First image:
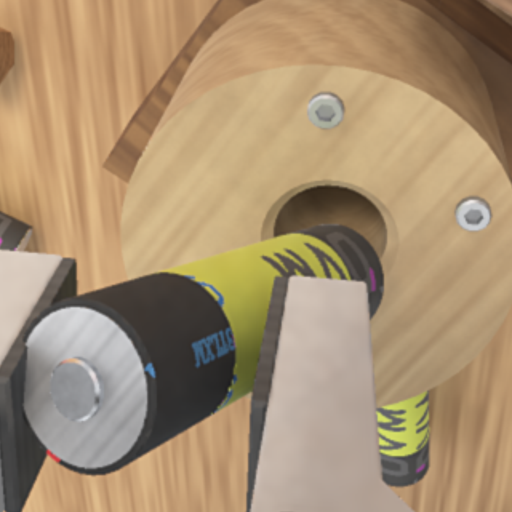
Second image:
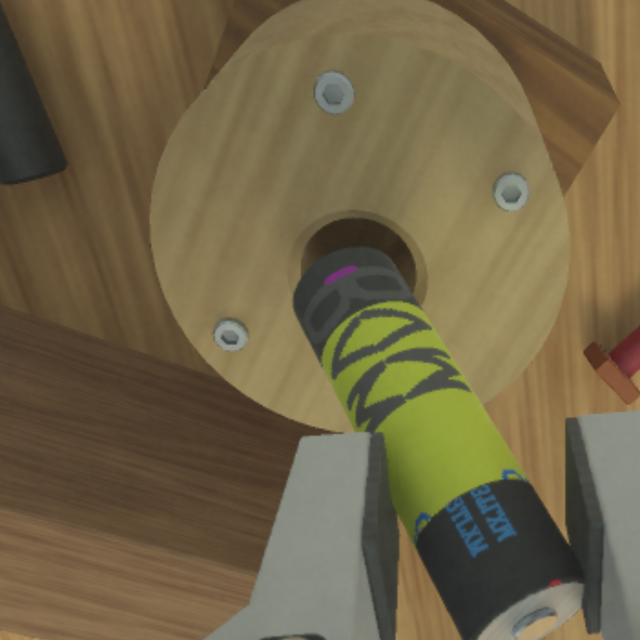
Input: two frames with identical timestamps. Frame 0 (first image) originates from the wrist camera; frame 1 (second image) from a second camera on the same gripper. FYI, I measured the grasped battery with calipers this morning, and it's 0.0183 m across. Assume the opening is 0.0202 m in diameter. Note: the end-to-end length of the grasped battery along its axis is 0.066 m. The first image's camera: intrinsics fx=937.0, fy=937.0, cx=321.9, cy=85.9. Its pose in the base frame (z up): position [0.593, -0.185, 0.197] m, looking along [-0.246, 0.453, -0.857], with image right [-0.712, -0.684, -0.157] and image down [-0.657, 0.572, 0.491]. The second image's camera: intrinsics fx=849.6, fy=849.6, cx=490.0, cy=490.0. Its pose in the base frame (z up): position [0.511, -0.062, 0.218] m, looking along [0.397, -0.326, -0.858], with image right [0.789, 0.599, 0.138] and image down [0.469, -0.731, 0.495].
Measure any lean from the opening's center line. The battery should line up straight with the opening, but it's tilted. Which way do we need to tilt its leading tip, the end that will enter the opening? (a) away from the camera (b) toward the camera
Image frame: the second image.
a

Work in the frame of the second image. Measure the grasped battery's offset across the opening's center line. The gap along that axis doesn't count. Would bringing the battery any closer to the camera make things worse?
Yes

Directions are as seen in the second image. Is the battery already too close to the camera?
Yes

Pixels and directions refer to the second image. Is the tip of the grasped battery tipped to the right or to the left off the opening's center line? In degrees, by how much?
28 degrees left

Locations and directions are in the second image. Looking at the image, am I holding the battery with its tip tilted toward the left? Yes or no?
Yes
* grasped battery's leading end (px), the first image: (333,278)
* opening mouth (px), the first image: (329,241)
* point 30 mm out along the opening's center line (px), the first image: (318,351)
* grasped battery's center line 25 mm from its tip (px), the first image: (263,308)
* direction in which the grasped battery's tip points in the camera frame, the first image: [0.41, 0.01, 0.91]
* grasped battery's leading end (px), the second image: (345,291)
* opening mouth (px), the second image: (358,278)
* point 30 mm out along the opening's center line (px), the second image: (345,365)
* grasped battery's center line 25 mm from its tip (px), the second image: (407,399)
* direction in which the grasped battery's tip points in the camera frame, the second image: [-0.45, -0.76, 0.47]
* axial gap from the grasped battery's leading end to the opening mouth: 8.4 mm
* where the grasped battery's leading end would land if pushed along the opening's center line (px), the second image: (349,269)
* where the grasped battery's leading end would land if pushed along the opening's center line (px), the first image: (336,250)
